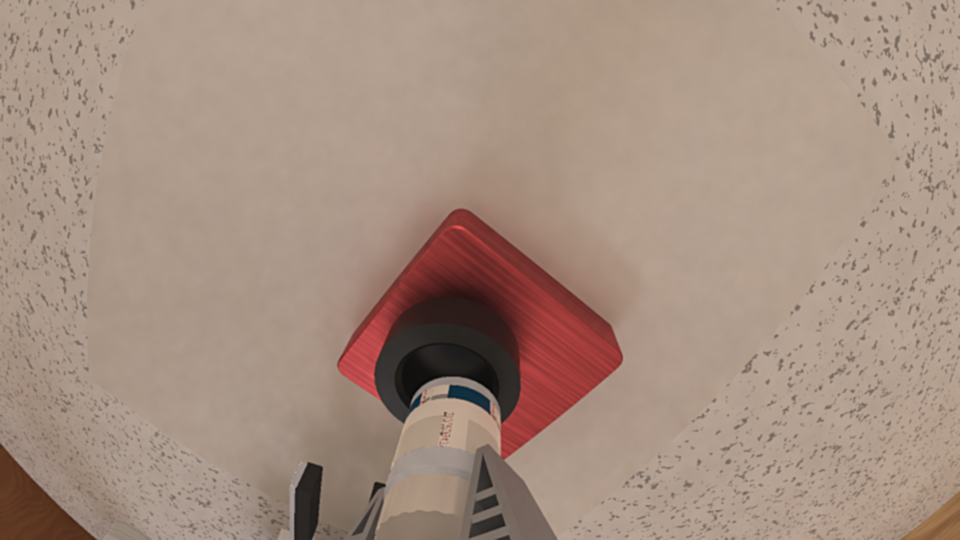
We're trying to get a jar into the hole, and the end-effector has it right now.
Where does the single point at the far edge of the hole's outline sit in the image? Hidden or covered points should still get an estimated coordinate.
[441, 419]

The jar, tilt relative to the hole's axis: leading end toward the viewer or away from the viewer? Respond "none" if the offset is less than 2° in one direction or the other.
Away

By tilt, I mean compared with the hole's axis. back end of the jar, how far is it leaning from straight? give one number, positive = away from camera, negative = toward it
-7°

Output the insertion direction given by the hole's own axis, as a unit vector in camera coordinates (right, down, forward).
[0.04, -0.41, 0.91]

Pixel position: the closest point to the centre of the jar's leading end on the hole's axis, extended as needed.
[444, 397]

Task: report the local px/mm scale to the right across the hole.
3.0

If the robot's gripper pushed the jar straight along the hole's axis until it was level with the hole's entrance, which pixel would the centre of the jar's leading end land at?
[457, 400]

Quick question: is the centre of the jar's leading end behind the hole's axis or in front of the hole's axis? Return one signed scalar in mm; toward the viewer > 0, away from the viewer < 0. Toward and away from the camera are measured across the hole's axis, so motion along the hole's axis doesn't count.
-5.4

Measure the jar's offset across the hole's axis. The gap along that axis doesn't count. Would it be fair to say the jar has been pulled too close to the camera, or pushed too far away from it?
pushed

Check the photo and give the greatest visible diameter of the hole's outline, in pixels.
93 px

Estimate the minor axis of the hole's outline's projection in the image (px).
71 px

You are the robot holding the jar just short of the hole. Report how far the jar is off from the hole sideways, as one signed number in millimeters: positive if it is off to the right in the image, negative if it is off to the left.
+4.3 mm

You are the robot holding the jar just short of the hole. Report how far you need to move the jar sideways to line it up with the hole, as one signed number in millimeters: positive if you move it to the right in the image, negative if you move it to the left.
-4.3 mm

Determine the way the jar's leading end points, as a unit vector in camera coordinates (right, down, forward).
[0.03, -0.29, 0.96]

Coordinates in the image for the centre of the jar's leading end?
[455, 411]
